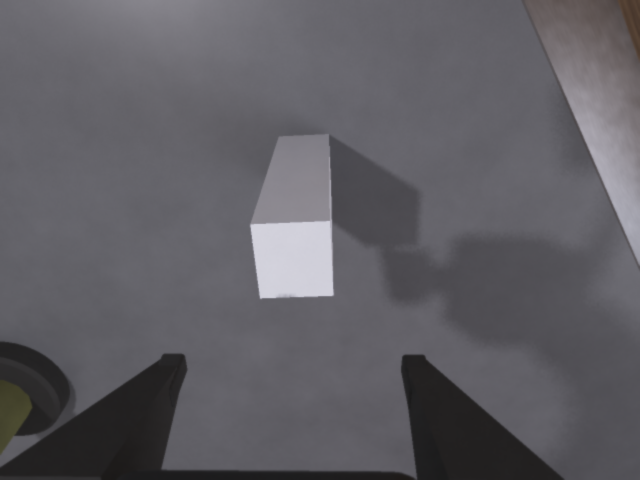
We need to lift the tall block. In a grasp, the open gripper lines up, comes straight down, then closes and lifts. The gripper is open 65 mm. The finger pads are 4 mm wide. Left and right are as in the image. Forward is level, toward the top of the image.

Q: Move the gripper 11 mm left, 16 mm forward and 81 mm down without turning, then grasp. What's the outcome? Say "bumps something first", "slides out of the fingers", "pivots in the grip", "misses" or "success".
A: success

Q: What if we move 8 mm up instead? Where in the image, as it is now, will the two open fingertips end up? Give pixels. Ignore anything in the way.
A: (179, 381) and (405, 382)

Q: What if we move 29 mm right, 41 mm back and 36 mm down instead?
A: (293, 378) and (452, 379)
